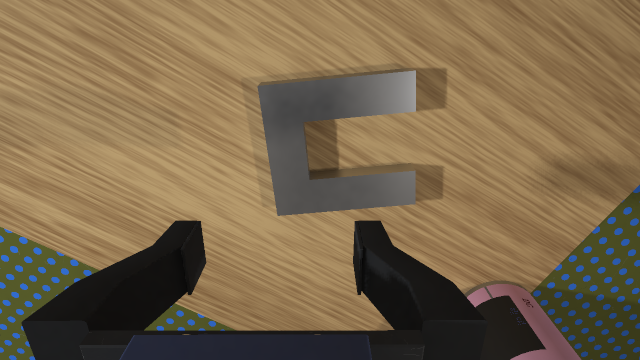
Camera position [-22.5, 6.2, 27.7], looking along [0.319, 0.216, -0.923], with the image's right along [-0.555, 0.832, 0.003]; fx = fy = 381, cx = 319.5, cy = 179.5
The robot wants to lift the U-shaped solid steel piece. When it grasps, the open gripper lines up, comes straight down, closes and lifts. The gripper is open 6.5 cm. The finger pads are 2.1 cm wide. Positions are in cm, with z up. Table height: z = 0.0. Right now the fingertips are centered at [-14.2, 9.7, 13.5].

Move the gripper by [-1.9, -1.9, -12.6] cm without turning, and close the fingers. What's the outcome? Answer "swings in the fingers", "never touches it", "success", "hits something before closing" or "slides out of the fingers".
hits something before closing

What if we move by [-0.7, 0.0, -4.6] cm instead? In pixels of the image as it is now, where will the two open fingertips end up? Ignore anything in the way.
[233, 187] and [353, 187]

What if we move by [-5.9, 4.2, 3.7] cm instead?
[373, 234] and [576, 234]

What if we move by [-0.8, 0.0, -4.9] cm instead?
[236, 182] and [355, 182]

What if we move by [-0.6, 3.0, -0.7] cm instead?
[271, 254] and [411, 254]

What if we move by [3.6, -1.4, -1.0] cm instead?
[148, 271] and [284, 271]

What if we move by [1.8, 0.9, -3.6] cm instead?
[221, 238] and [341, 238]

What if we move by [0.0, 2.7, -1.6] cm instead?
[263, 251] and [396, 251]
